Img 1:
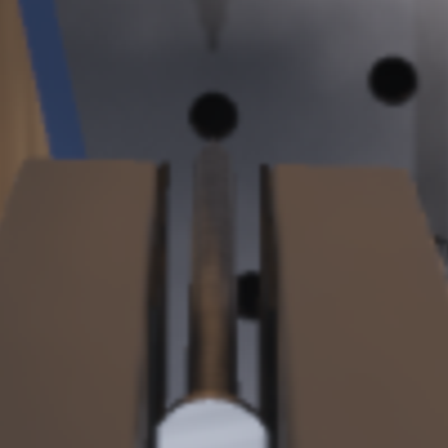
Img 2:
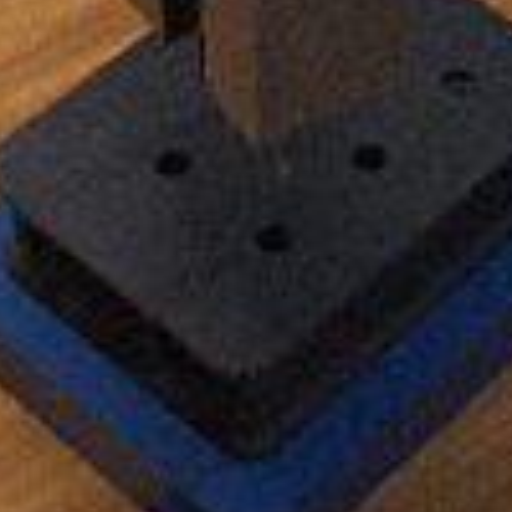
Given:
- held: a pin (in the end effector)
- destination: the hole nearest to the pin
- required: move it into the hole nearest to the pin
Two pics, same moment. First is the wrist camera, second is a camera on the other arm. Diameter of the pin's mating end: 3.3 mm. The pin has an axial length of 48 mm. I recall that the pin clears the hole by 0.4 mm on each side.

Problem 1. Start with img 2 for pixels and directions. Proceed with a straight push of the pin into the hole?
Yes. It's lined up and straight, so push it straight in.
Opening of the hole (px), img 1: (213, 116)
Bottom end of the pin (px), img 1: (213, 142)
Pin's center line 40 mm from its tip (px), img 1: (212, 392)
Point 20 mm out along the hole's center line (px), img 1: (212, 214)
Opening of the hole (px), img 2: (272, 237)
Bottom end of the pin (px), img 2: (271, 203)
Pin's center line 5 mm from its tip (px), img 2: (270, 174)
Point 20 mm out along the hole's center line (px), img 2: (269, 119)
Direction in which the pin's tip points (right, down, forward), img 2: [0.01, 0.66, 0.75]
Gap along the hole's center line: 6 mm
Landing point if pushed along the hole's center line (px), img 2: (272, 236)
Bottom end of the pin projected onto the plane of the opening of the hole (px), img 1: (214, 116)

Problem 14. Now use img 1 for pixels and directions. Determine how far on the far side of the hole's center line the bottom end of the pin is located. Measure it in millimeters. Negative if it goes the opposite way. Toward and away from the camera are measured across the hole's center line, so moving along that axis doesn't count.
0

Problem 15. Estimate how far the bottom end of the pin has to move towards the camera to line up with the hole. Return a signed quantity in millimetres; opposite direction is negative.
0
